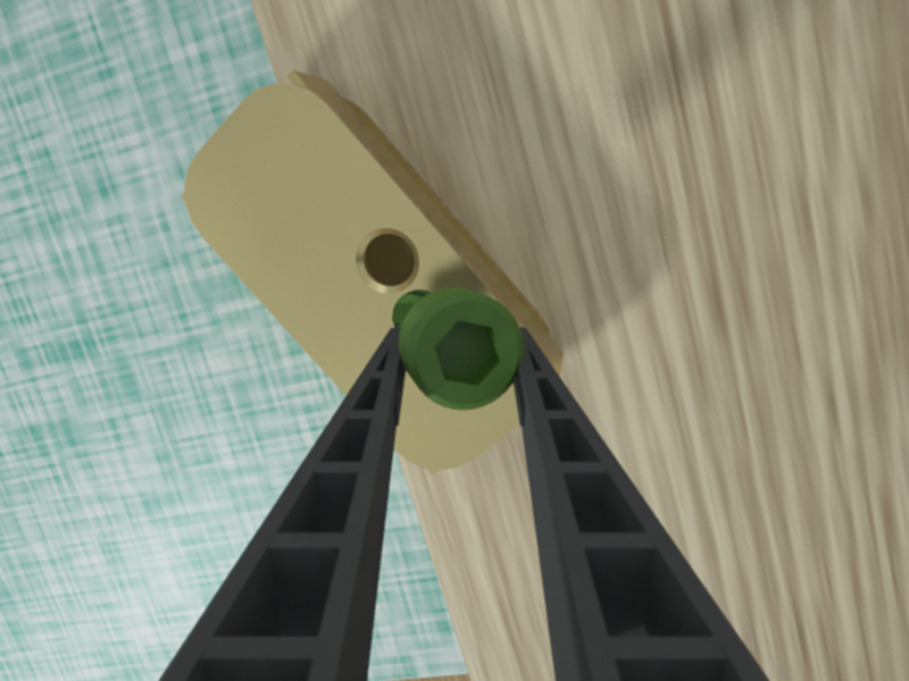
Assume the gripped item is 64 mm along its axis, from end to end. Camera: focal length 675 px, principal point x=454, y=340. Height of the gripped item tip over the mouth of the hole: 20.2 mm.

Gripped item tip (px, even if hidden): x=417, y=315
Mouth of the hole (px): x=387, y=261
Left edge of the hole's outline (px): x=361, y=260
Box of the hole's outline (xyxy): [361, 234, 413, 287]
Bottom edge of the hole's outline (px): x=387, y=287
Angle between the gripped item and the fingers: 21 deg
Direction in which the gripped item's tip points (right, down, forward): [-0.21, -0.16, 0.96]
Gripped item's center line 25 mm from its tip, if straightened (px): x=395, y=336
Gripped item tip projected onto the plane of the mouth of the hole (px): x=432, y=302
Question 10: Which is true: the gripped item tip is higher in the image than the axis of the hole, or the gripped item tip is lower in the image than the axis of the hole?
Lower
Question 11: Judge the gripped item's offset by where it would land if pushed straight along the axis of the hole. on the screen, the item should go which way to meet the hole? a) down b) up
b
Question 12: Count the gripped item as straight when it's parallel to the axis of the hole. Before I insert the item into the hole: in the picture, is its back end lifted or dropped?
Lifted
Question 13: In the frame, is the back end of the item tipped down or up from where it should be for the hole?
up
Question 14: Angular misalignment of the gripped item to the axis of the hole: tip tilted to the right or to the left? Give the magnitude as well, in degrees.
23 deg left
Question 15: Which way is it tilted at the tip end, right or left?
left
